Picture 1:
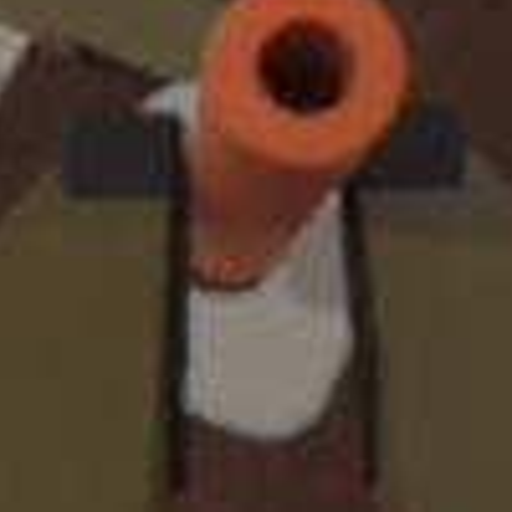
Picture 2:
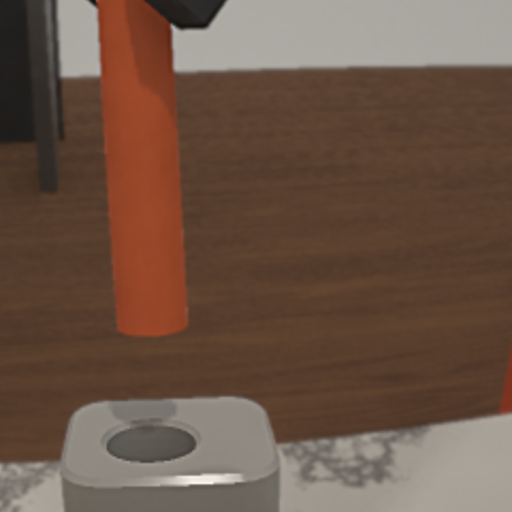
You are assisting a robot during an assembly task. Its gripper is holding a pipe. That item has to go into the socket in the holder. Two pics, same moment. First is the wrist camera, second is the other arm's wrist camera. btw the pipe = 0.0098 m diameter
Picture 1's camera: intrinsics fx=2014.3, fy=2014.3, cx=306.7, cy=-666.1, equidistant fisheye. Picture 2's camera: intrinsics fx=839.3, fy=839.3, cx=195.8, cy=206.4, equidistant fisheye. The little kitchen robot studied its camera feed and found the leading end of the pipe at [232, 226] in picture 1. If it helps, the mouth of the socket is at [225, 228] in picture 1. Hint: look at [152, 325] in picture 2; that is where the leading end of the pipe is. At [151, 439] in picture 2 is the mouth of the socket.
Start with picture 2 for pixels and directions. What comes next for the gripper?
It's lined up and straight, so guide it straight in.
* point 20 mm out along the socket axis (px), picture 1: [225, 209]
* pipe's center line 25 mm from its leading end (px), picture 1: [246, 195]
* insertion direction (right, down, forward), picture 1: [-0.04, 0.50, 0.86]
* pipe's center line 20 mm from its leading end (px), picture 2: [143, 182]
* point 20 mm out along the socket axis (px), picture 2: [145, 307]
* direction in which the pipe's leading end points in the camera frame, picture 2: [0.05, 0.99, 0.15]
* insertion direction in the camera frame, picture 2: [0.02, 0.98, 0.18]
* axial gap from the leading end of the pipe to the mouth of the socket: 17.0 mm
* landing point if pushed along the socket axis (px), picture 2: [157, 436]
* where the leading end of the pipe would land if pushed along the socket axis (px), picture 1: [231, 240]
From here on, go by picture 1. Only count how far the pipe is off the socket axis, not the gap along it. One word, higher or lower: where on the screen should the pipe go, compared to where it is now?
higher
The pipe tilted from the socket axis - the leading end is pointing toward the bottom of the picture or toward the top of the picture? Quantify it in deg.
down, 0.7°
